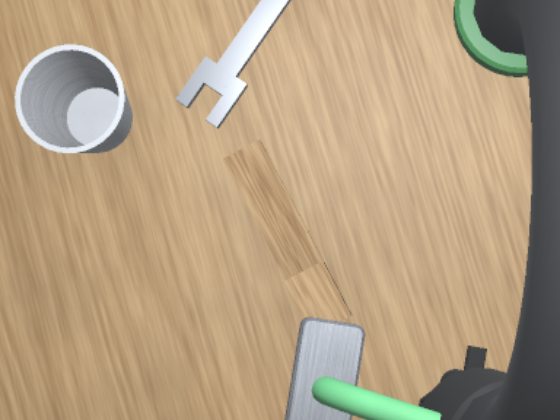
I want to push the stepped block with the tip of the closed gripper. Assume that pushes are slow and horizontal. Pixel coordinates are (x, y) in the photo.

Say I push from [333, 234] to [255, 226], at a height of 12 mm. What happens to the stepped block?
It slides, and turns counterclockwise by about 30° (seen from above).
